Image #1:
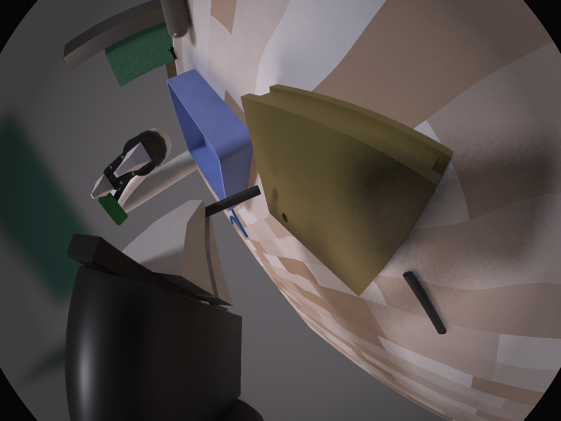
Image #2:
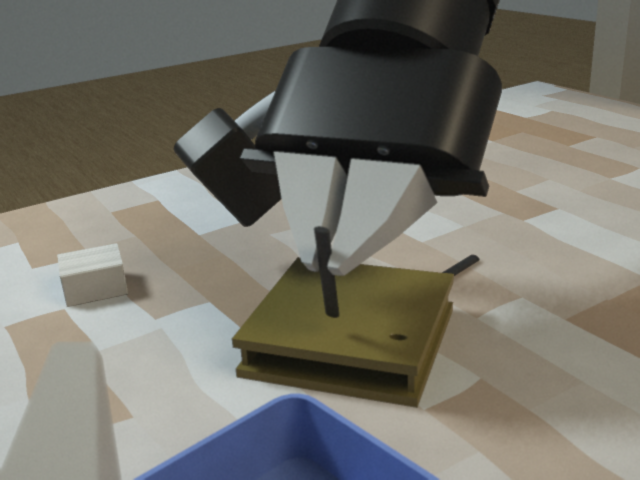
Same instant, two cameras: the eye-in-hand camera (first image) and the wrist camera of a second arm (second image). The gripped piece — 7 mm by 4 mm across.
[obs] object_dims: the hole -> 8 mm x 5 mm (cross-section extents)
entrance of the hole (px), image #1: [284, 217]
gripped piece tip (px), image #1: [259, 189]
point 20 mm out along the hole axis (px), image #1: [259, 235]
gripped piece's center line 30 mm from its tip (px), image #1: [207, 211]
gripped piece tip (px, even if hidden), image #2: [332, 314]
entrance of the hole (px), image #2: [398, 336]
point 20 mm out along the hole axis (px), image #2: [397, 298]
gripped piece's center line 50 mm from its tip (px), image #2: [322, 234]
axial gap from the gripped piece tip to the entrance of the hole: 9.7 mm
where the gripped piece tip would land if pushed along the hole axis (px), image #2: [333, 332]
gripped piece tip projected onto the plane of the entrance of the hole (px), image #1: [274, 180]
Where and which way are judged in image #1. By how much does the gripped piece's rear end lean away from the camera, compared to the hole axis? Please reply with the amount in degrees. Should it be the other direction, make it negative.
14
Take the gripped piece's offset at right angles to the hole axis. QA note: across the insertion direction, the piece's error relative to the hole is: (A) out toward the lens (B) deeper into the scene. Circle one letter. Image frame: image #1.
A
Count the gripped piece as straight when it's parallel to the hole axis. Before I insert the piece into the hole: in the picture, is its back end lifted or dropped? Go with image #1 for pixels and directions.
Lifted
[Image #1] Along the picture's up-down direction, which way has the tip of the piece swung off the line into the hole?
Downward
